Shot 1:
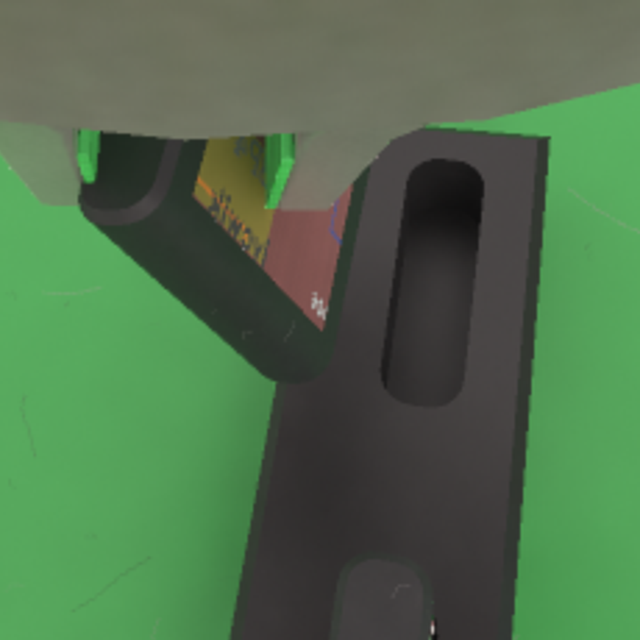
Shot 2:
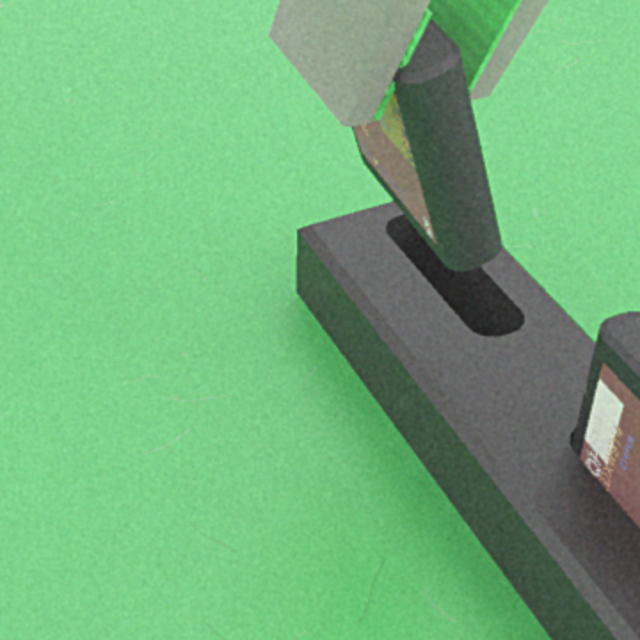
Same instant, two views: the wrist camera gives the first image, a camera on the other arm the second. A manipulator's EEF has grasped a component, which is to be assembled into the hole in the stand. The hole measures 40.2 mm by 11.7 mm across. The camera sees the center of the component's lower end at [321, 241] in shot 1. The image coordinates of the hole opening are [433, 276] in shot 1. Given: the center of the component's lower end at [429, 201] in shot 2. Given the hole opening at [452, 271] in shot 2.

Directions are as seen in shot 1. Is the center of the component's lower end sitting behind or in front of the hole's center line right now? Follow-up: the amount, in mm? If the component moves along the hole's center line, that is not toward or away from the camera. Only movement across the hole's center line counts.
7 mm in front

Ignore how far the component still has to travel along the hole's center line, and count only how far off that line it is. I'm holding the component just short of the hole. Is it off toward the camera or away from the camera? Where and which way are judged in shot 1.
It's off toward the camera.

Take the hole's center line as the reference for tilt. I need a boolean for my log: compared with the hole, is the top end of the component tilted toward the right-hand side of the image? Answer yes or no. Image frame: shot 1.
no

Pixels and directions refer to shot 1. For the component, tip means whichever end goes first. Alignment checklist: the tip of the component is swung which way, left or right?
right

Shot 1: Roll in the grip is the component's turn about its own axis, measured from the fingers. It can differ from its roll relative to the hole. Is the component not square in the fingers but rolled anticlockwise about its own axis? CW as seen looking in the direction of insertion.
no

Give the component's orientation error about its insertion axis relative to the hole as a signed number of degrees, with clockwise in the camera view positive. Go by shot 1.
2°

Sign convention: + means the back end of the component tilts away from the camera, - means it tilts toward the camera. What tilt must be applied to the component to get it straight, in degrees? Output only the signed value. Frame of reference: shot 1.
-4

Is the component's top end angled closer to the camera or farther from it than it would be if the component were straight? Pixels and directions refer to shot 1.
It's angled farther from the camera.
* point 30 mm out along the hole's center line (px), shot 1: [435, 177]
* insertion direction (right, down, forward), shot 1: [0.19, 0.49, 0.85]
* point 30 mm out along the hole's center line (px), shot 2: [468, 143]
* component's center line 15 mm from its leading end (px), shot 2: [412, 139]
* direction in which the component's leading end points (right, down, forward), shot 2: [0.29, 0.63, 0.72]
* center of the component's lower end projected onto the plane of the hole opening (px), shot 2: [416, 318]
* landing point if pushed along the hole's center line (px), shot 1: [335, 322]

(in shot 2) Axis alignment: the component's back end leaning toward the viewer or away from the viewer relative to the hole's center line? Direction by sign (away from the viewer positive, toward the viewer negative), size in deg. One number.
-10

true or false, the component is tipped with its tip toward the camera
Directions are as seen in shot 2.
false
